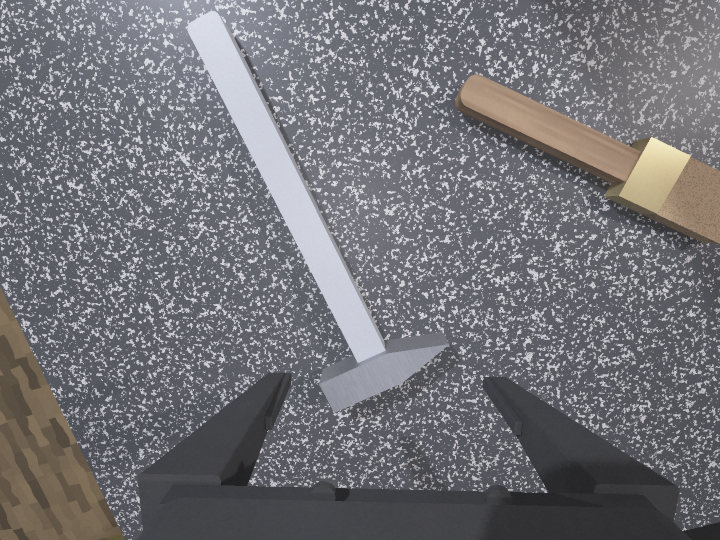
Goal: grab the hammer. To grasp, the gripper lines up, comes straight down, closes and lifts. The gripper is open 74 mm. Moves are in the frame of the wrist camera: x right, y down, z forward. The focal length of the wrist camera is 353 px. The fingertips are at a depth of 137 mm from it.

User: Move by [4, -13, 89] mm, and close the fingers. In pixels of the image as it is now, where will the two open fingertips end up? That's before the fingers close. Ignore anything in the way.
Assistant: [324, 315] and [440, 318]

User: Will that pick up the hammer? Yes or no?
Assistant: Yes

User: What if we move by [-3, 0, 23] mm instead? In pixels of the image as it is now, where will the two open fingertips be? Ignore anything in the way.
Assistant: [294, 362] and [458, 365]

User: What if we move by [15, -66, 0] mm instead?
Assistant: [330, 208] and [522, 211]

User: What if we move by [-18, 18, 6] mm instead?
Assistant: [250, 417] and [433, 421]

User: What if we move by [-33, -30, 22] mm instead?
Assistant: [227, 296] and [391, 299]

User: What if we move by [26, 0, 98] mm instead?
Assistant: [359, 332] and [471, 335]

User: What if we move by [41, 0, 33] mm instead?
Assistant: [389, 357] and [544, 360]

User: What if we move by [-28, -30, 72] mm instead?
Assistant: [267, 290] and [392, 292]

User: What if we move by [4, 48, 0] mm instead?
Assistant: [301, 502] and [492, 506]
